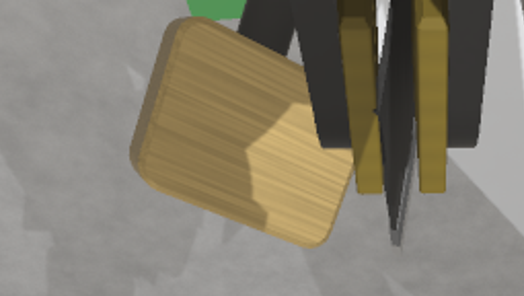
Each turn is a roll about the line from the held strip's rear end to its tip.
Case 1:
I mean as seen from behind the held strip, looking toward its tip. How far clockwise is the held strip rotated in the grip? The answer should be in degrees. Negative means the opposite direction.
12
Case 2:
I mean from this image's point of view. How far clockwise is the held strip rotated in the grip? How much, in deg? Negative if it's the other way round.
12
